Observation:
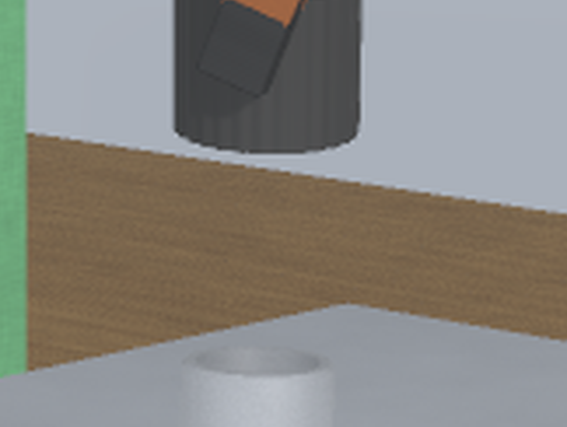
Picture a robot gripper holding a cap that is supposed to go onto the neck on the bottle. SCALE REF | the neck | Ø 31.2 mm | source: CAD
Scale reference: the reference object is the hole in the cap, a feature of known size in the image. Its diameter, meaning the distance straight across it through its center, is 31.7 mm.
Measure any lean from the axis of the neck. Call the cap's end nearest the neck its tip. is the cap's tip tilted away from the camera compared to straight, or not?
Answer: yes

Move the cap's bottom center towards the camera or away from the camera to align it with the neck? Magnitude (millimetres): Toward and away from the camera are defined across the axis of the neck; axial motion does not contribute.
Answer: Unclear from this view: probably between 13.0 mm towards and 2.0 mm away. I'd look again from closer, or from another side.

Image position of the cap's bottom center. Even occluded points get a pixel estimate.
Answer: (266, 128)

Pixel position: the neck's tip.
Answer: (258, 360)

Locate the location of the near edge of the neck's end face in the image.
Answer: (258, 376)

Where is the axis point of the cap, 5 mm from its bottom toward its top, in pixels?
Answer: (266, 104)

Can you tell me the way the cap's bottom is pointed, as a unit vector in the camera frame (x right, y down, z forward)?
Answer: [-0.05, 0.91, 0.40]

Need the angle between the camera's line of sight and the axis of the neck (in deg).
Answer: 78

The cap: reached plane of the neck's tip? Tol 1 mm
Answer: no

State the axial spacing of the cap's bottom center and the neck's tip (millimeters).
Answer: 46.6

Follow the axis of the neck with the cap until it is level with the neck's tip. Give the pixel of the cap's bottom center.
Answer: (261, 354)

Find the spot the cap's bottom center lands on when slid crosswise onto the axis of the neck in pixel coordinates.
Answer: (263, 133)
